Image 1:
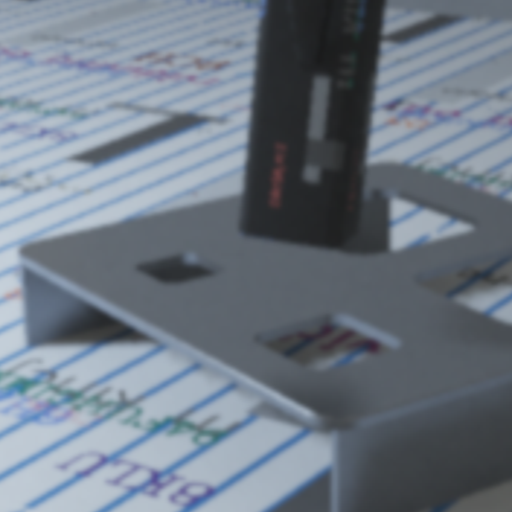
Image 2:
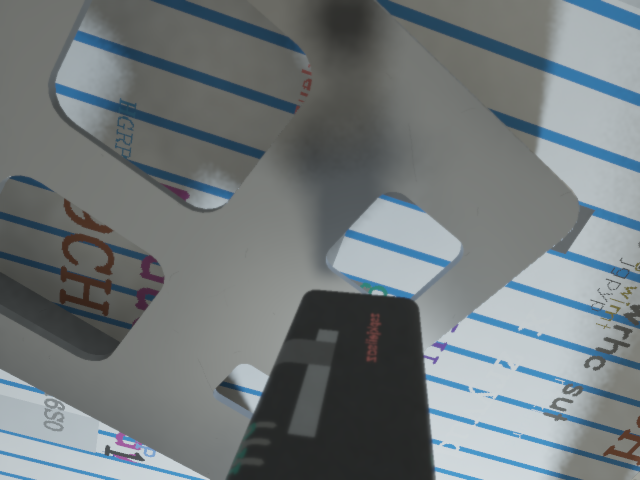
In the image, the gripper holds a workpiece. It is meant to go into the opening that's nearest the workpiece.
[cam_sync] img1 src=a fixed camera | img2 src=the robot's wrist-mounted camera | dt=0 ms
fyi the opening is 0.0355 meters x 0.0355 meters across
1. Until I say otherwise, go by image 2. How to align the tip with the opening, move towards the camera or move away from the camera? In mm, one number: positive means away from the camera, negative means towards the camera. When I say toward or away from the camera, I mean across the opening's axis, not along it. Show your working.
Image 2: tip at [357, 342], opening at [393, 256]
Image 1: tip at [299, 232], opening at [326, 340]
Let g be the gap along the axis, d the offset away from image 2's camera, and s the offset to the right in image 2
s ≈ -13.9 mm
In image 2 it looks 21.6 mm out along the axis: 0.49 g + 0.87 d + 0.09 s = 21.6
In image 1 it looks 32.9 mm out along the axis: 0.93 g + 0.03 d - 0.37 s = 32.9
Solving: g = 29.5 mm, d = 9.6 mm
Answer: -9.6
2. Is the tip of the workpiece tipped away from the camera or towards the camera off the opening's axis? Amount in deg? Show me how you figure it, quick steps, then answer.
Tip at [357, 342]
30 mm back along its center line: [346, 423]
If it were straight, that would be at [361, 433]
The difference has a component of 10.0 px towards the camera
At about 3.26 px/mm, that's 10.0 / 3.26 = 3.1 mm
Its rear end leans asin(3.1 / 30) = 6° that way, so its tip points away from the camera
Answer: Away, 6°
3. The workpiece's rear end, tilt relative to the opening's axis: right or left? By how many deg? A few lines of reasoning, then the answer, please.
Tip at [357, 342]
30 mm back along its center line: [346, 423]
If it were straight, that would be at [361, 433]
The difference has a component of 13.9 px left
At about 4.6 px/mm, that's 13.9 / 4.6 = 3.0 mm
Its rear end leans asin(3.0 / 30) = 6° that way, so its tip points right
Answer: Left, 6°
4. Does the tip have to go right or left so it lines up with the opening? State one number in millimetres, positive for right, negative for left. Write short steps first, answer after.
Tip at [357, 342], opening at [393, 256]
Gap along the axis ≈ 29.5 mm
Pushed straight in, it lands at [355, 285]
Its miss has a component of 41.6 px left
Scale that way ≈ 2.99 px/mm
Offset = 41.6 / 2.99 = 13.9 mm
Answer: +13.9
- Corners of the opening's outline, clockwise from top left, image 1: [245, 336], [338, 311], [409, 344], [314, 372]
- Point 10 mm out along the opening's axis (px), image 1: [326, 309]
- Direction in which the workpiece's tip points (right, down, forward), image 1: [-0.08, 0.93, 0.36]
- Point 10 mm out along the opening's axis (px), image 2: [397, 271]
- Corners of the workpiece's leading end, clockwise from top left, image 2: [304, 289], [418, 299], [408, 392], [304, 379]
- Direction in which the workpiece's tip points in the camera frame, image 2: [0.17, -0.36, 0.92]
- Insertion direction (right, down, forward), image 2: [0.05, -0.44, 0.89]
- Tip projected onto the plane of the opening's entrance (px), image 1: [299, 323]
